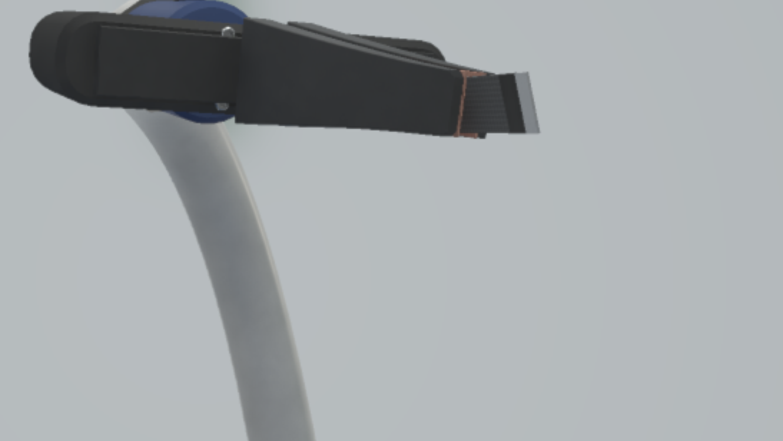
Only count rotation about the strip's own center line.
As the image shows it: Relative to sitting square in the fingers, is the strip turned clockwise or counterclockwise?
counterclockwise
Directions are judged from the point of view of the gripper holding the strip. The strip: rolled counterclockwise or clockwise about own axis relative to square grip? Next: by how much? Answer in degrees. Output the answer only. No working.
clockwise, 19°
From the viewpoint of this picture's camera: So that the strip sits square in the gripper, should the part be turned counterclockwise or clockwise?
clockwise
